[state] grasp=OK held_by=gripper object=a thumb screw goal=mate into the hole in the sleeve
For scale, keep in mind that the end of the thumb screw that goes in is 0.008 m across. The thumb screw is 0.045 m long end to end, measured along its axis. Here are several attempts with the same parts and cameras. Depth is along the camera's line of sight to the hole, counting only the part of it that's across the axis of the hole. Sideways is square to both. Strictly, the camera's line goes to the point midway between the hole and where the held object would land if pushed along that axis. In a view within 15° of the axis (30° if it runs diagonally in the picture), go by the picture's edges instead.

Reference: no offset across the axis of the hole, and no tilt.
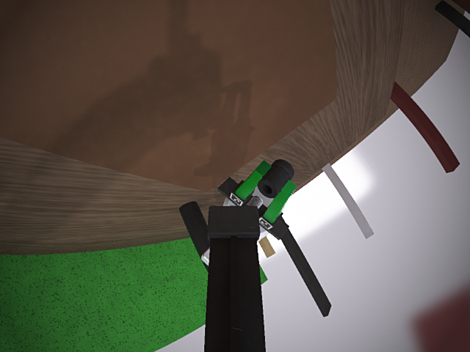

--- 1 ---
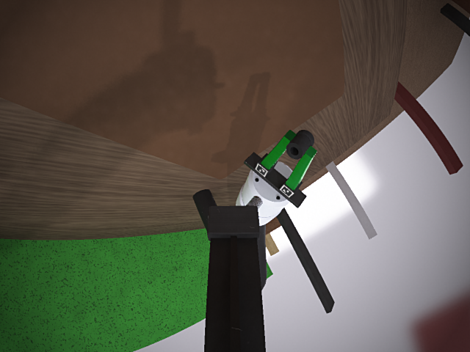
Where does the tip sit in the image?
(258, 199)

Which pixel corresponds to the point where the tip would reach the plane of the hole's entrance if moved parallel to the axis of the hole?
(297, 155)

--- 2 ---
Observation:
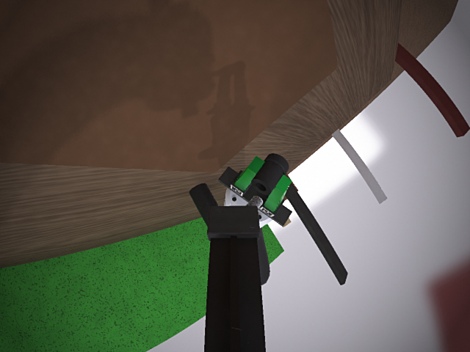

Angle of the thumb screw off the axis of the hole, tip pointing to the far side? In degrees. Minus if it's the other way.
+9

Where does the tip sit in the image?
(258, 199)

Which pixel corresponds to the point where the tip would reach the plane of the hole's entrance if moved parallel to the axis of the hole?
(265, 189)

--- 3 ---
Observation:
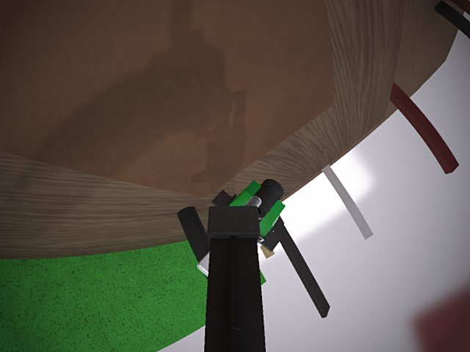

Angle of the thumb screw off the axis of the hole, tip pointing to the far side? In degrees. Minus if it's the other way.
+2

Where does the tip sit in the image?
(256, 199)

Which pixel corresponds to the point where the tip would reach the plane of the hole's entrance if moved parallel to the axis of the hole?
(257, 199)
